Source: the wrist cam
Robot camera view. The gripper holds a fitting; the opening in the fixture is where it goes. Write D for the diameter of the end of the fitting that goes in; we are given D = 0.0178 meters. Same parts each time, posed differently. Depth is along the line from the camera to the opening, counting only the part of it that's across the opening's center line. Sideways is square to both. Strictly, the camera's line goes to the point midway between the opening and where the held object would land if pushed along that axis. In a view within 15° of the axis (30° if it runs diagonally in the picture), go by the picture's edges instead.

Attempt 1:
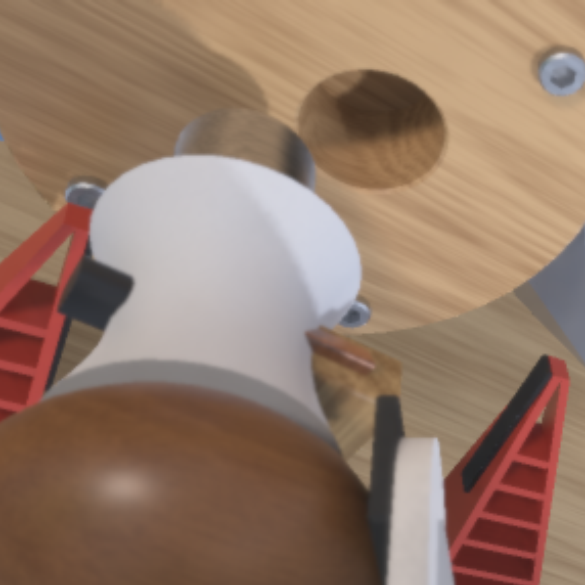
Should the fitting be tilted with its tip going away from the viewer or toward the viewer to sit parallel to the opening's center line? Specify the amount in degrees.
1 degree toward
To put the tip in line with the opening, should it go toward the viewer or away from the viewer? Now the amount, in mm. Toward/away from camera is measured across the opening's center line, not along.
0 mm
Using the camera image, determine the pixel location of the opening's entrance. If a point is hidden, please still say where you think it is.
(371, 135)
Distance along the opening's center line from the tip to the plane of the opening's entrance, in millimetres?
10 mm

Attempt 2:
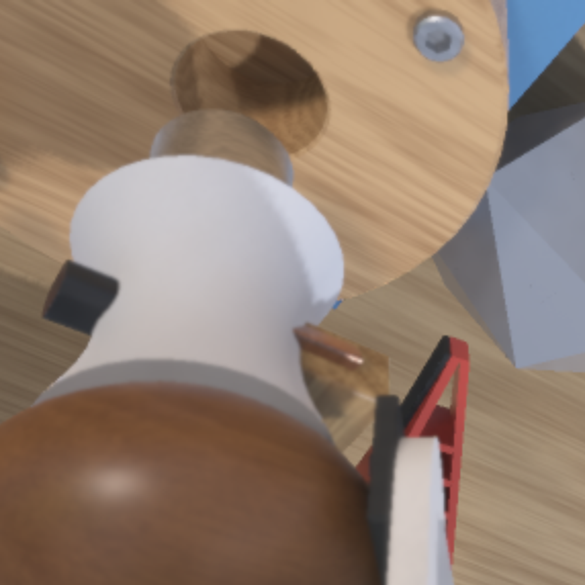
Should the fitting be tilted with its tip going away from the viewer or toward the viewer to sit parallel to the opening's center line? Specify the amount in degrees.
1 degree toward
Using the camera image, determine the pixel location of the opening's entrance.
(251, 100)
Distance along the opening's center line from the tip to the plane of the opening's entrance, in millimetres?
13 mm

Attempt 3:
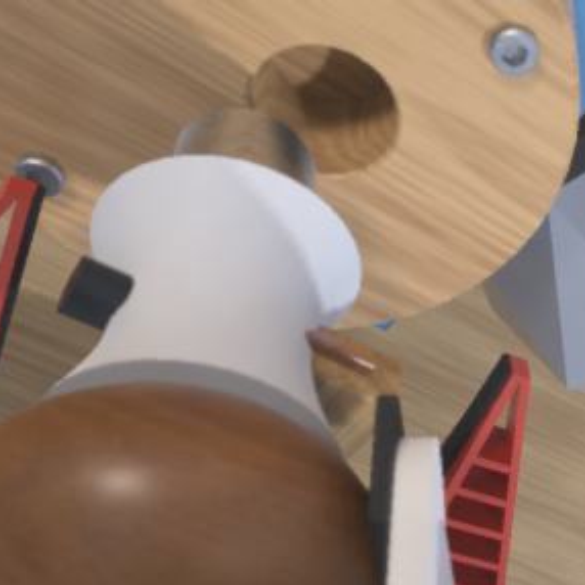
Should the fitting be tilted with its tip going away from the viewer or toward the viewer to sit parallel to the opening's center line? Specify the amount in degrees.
2 degrees away
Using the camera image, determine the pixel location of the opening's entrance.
(323, 115)
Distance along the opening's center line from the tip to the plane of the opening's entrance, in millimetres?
11 mm
